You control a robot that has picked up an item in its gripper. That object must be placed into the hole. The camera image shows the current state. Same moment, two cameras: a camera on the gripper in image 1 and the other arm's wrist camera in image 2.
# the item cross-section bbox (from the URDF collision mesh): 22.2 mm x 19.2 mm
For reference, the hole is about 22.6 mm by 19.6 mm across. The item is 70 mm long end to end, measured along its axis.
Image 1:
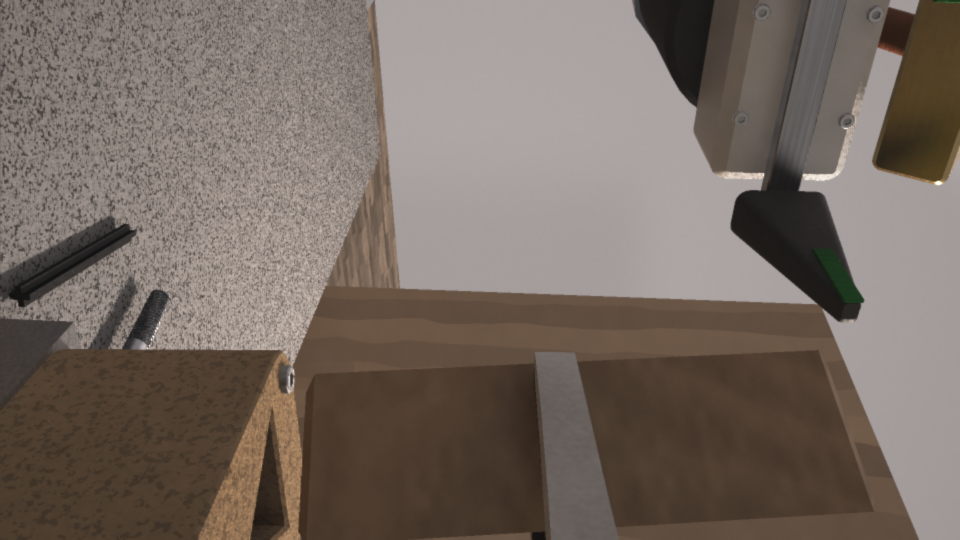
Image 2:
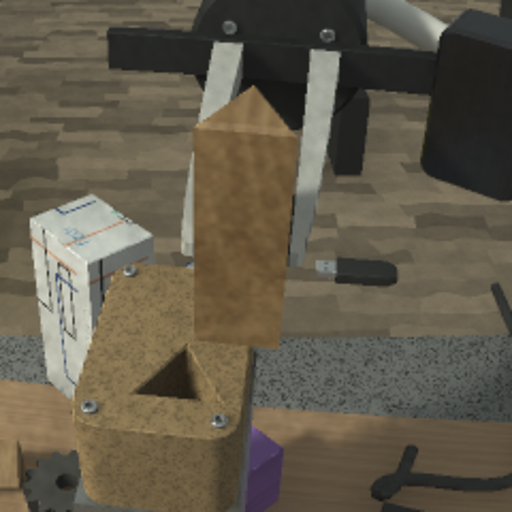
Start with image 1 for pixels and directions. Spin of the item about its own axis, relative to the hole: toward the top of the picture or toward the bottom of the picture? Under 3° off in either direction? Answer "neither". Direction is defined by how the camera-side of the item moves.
neither

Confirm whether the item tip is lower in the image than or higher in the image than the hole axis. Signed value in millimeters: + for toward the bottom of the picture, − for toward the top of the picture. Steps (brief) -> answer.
Tip at (308, 474), hole at (270, 499)
Gap along the axis ≈ 9.4 mm
Pushed straight in, it lands at (235, 473)
Its miss has a component of 25.5 px toward the top of the picture
Scale that way ≈ 7.46 px/mm
Offset = 25.5 / 7.46 = 3.4 mm
=> -3.4

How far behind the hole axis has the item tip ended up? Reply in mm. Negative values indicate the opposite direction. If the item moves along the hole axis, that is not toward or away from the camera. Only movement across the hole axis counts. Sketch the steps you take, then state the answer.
Image 1: tip at (308, 474), hole at (270, 499)
Image 2: tip at (239, 330), hole at (180, 379)
Let g be the gap along the axis, d the offset away from image 1's camera, and s the offset downward in image 1
s ≈ -3.4 mm
In image 1 it looks 4.5 mm out along the axis: 0.97 g + 0.25 d = 4.5
In image 2 it looks 16.0 mm across the axis (right is positive): -0.77 d - 0.64 s = 16.0
Solving: g = 9.3 mm, d = -18.0 mm
=> -18.0

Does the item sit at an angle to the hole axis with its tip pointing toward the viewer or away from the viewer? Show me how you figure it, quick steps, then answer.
Tip at (308, 474)
50 mm back along its center line: (688, 453)
If it were straight, that would be at (697, 477)
The difference has a component of 6.1 px away from the viewer
At about 1.8 px/mm, that's 6.1 / 1.8 = 3.4 mm
Its tail end leans asin(3.4 / 50) = 4° that way, so its tip points toward the viewer
=> toward
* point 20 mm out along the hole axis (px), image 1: (404, 500)
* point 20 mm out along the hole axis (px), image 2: (179, 324)
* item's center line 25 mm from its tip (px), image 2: (242, 262)
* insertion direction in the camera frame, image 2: [-0.02, 0.82, 0.57]
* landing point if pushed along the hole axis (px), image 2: (238, 354)

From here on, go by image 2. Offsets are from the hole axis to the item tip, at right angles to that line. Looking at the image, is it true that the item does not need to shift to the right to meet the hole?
Yes

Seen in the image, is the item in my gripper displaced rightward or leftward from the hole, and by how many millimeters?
Rightward, 15.6 mm

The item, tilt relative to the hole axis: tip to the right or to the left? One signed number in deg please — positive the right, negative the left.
0

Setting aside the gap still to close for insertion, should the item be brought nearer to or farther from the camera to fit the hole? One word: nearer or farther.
nearer

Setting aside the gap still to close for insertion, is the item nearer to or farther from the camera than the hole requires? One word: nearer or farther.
farther
